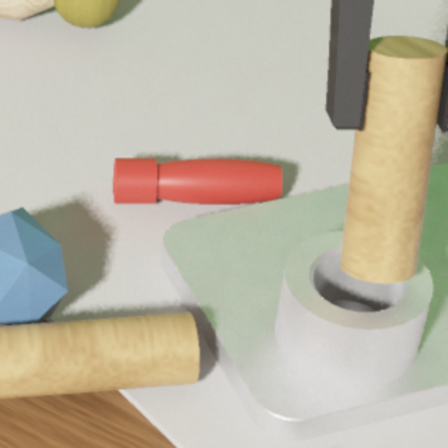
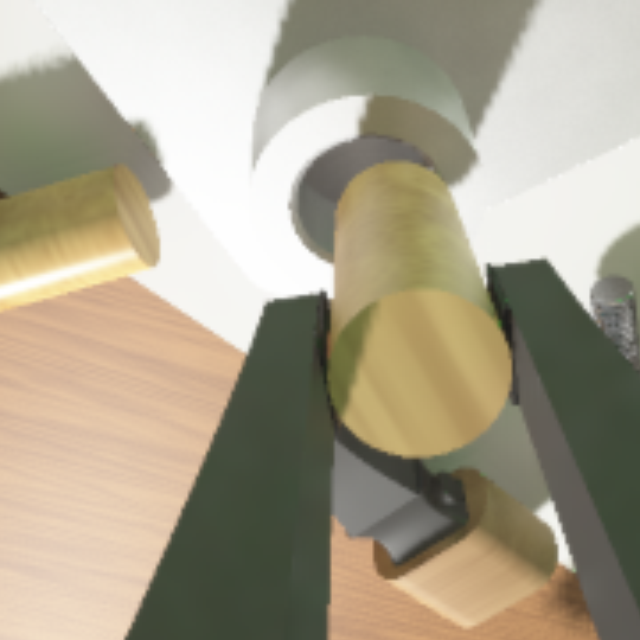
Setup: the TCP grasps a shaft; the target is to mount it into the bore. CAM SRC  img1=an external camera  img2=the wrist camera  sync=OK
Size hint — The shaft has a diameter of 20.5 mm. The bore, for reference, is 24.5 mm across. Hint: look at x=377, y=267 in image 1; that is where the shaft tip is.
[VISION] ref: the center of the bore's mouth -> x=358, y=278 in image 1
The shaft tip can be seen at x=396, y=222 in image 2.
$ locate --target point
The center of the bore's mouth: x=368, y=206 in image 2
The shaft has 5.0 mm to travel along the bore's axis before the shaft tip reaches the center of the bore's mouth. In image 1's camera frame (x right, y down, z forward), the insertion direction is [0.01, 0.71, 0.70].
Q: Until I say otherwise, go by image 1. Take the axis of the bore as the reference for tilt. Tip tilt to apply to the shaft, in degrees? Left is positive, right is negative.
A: +5°
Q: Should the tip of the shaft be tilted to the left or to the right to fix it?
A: The tip should be tilted to the left.
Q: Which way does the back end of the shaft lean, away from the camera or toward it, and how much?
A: Away from the camera, 16 degrees.
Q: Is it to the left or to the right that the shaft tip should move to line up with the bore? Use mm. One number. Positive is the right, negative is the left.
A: -4.4
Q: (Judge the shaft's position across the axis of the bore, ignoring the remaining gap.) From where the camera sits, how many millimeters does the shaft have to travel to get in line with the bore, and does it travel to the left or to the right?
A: 4.4 mm, to the left
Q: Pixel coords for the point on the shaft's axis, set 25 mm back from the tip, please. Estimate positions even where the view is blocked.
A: x=388, y=182
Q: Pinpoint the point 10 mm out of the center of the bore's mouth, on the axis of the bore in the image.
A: x=364, y=251
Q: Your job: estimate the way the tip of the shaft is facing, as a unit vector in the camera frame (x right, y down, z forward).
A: [0.00, 0.89, 0.46]
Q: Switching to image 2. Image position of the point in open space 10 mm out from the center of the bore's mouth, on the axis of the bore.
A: x=372, y=239
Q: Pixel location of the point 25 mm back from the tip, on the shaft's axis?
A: x=404, y=270
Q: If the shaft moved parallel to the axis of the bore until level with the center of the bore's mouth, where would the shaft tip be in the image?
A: x=394, y=206
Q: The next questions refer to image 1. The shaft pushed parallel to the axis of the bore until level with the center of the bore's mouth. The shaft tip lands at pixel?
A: x=374, y=280
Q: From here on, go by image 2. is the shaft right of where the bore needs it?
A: yes
